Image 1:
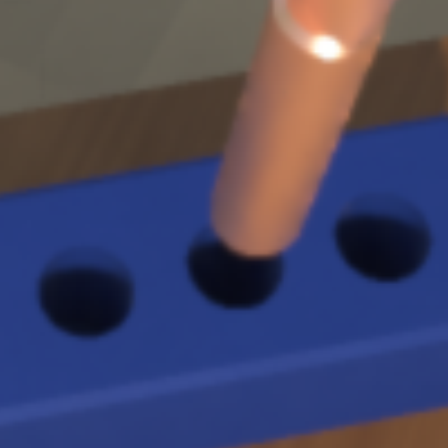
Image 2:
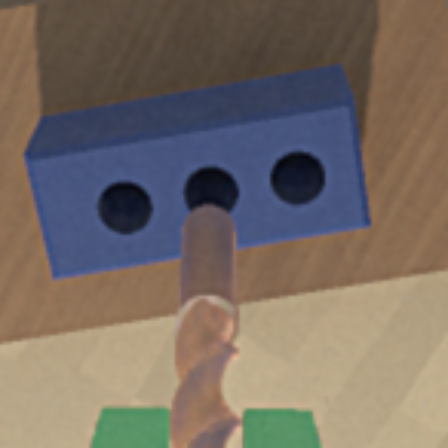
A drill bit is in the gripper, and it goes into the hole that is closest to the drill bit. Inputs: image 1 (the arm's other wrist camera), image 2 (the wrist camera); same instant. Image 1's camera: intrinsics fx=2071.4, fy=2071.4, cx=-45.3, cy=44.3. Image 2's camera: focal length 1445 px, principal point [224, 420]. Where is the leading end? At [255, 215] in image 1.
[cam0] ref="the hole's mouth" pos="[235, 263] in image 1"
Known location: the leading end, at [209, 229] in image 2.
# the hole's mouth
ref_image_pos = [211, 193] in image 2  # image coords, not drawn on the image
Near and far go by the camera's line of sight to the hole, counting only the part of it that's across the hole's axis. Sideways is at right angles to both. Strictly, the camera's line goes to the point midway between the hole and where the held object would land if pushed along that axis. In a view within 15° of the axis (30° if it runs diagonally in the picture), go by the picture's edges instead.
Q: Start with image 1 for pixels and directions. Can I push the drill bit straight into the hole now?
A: No. Move the drill bit 2 mm to the far side. Then slide it straight in.
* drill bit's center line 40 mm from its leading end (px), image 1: [309, 63]
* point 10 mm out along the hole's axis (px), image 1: [245, 234]
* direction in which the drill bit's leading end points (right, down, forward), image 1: [0.00, 0.44, 0.90]
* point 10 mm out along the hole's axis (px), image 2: [211, 206]
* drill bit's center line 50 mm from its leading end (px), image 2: [207, 318]
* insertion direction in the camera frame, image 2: [-0.01, -0.43, 0.90]
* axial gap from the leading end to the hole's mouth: 21 mm
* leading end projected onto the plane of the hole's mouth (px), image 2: [209, 200]
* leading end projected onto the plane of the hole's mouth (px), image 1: [233, 276]
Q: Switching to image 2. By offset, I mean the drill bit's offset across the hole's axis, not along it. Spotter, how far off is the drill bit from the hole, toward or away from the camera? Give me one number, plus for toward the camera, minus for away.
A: -2 mm
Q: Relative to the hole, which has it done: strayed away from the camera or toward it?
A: away
